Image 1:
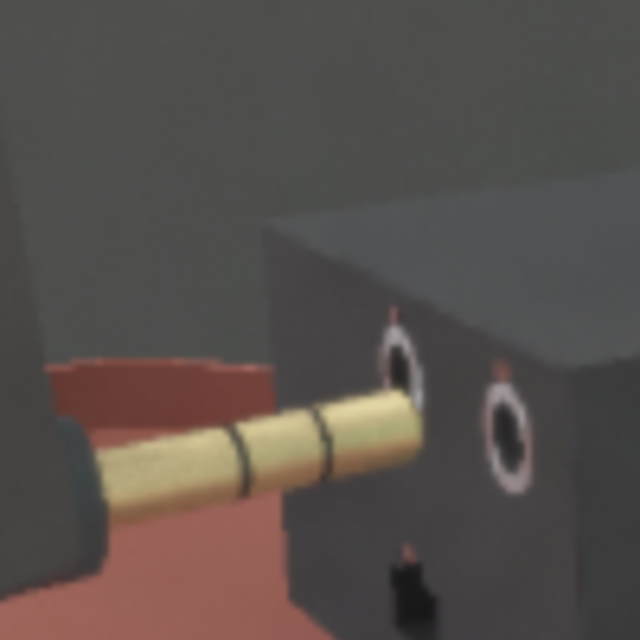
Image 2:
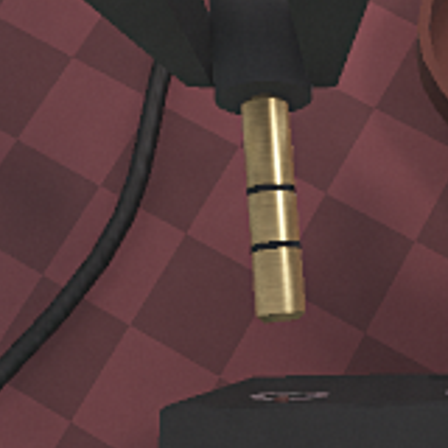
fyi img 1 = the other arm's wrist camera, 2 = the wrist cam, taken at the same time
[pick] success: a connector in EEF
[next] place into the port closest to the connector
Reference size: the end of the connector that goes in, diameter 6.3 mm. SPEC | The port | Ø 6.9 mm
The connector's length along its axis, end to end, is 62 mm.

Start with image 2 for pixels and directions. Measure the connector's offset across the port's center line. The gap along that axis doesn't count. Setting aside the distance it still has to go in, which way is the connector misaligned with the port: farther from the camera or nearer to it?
Nearer
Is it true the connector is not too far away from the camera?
Yes
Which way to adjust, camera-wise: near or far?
Far.
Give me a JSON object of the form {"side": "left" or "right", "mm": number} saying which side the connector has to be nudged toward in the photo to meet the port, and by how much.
{"side": "right", "mm": 1.2}
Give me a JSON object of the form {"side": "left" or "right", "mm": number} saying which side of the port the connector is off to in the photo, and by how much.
{"side": "left", "mm": 1.2}
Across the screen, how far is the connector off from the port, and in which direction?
1.2 mm to the left
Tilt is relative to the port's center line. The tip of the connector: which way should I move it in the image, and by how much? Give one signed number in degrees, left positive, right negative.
6°
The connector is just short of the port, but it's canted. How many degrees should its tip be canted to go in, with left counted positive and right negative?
+6°
